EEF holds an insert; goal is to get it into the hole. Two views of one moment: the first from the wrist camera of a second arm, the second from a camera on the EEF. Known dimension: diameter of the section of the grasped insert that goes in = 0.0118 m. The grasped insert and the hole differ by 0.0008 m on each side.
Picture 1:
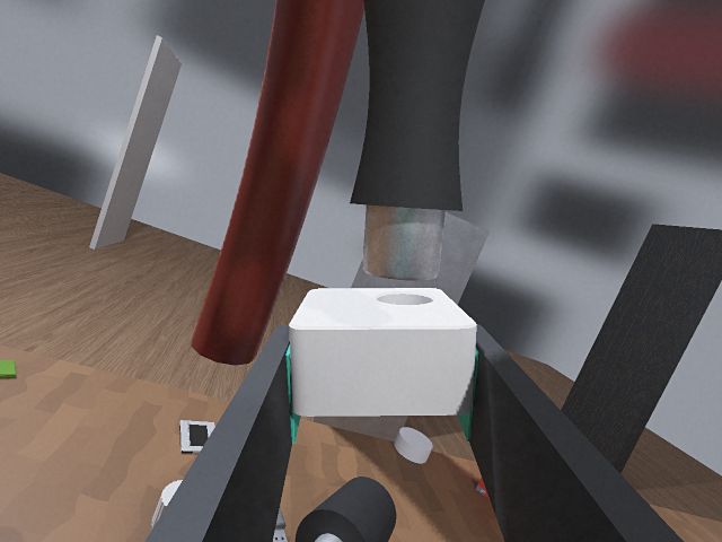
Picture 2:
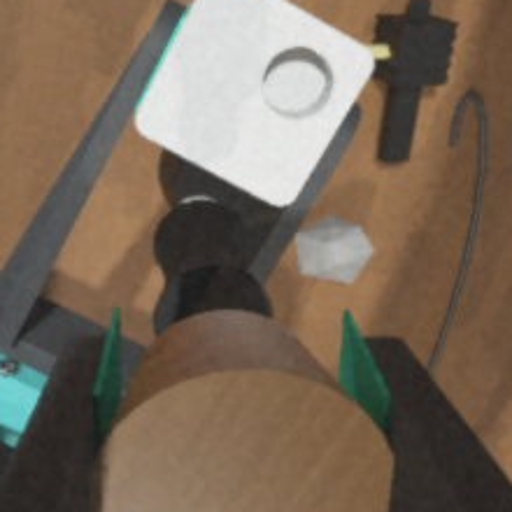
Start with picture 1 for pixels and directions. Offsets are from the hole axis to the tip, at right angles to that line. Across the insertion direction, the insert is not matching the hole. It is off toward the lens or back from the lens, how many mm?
Toward the lens, 31.2 mm.

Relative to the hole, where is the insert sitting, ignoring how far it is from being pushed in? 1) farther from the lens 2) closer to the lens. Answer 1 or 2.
2

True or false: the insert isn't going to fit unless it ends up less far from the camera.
False

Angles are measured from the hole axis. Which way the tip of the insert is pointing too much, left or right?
It points too much to the left.

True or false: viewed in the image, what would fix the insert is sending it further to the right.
True
